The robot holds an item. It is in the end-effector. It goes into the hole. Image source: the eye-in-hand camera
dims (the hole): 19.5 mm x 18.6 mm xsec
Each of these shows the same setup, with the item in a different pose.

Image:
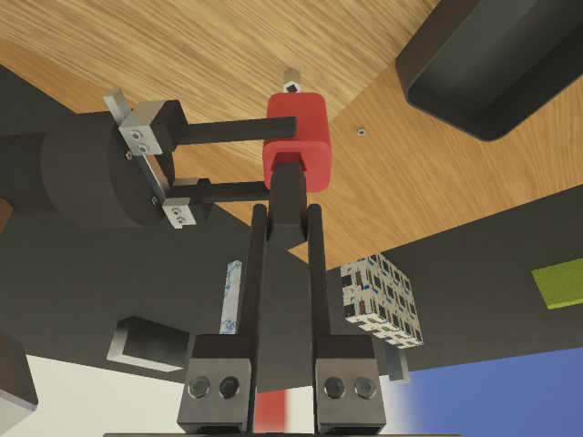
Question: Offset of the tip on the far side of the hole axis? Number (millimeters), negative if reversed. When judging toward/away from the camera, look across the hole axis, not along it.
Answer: 0.0
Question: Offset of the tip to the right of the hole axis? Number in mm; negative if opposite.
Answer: 0.0
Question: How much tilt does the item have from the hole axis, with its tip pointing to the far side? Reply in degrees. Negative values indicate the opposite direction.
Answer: 0.0
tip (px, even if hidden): (288, 173)

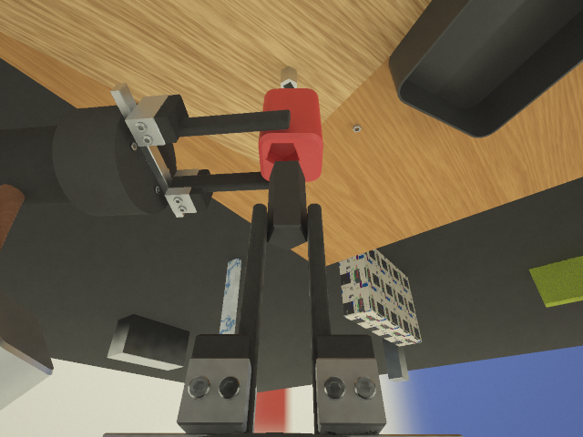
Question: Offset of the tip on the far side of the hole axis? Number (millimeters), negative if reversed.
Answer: -5.4
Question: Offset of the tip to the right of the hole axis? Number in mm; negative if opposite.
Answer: +2.6
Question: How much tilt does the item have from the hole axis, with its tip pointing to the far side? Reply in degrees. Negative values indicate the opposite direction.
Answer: -1.8
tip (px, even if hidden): (286, 172)

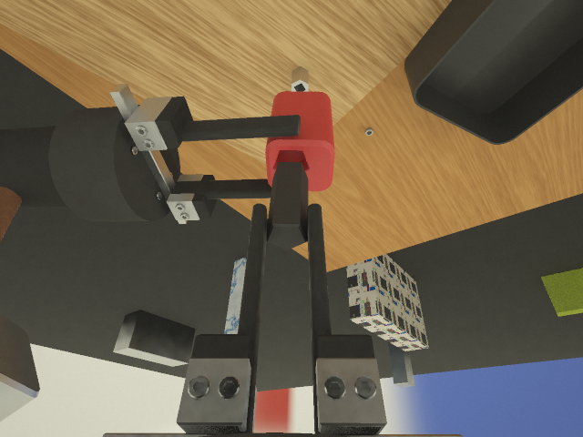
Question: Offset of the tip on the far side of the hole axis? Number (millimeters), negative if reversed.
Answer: -0.1
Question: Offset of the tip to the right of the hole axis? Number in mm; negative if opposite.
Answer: 0.0
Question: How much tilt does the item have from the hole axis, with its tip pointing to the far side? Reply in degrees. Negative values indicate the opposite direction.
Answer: 0.0
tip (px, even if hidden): (290, 173)

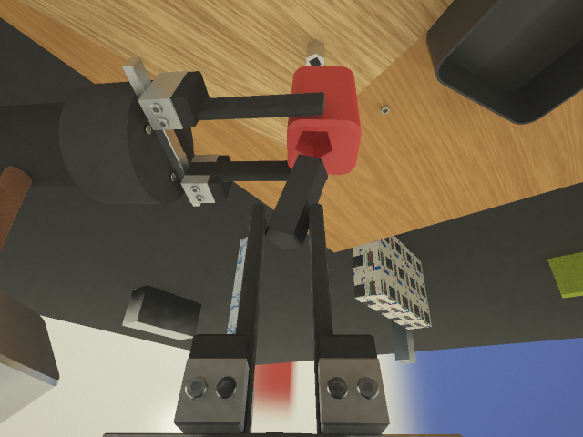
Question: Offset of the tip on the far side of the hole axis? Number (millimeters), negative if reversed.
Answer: +6.0
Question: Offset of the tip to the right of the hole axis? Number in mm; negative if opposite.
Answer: -1.4
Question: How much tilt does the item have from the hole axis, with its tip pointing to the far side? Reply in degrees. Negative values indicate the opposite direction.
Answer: -8.1
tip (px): (310, 166)

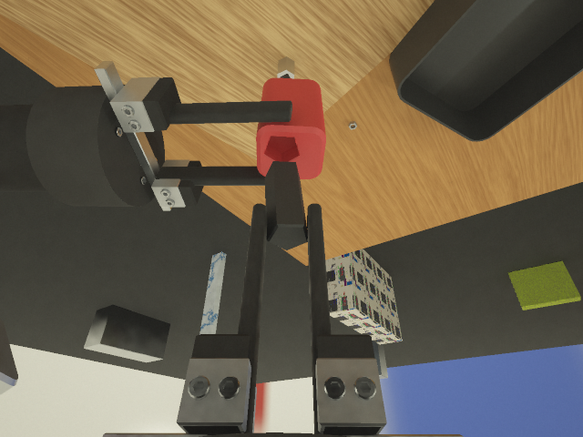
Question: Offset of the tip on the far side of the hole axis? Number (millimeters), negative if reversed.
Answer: +5.3
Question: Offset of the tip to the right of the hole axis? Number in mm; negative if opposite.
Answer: +1.0
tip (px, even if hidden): (282, 172)

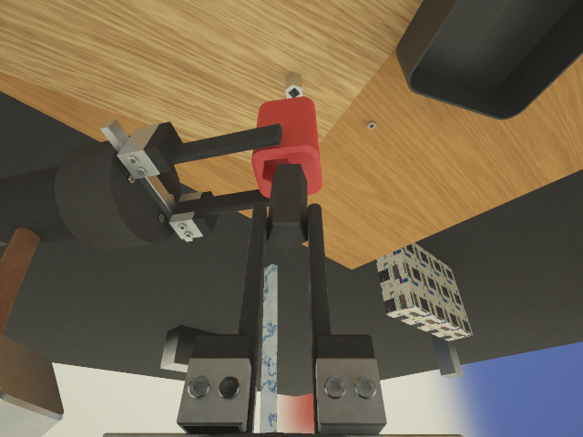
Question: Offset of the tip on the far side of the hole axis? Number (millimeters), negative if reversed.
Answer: -4.5
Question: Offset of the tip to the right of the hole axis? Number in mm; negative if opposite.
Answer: +6.1
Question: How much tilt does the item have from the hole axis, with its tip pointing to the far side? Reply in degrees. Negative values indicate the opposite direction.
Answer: +2.2
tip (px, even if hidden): (289, 175)

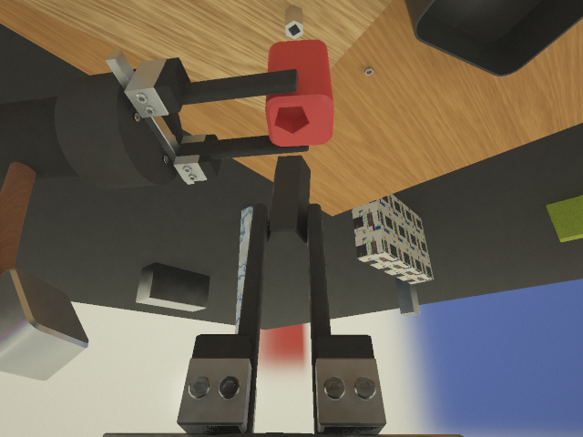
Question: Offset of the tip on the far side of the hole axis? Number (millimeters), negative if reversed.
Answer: +4.7
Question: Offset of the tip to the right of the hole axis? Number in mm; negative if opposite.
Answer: +0.1
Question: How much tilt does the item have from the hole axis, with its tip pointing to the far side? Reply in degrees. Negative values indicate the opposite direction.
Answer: -0.4
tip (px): (292, 165)

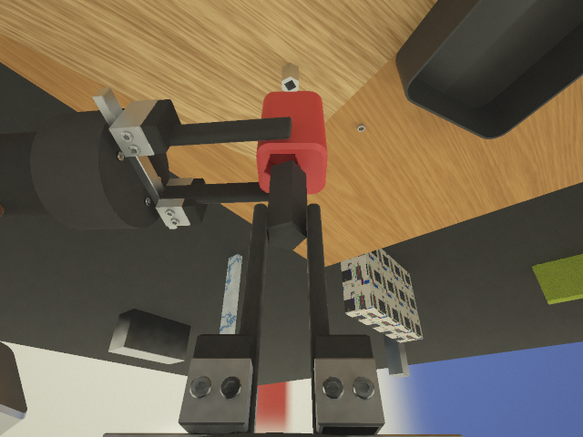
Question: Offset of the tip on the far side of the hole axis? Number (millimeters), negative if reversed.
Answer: +1.5
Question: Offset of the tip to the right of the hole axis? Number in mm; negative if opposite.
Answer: +2.4
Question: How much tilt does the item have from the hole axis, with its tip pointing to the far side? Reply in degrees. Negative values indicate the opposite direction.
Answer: +1.1
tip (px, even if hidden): (287, 173)
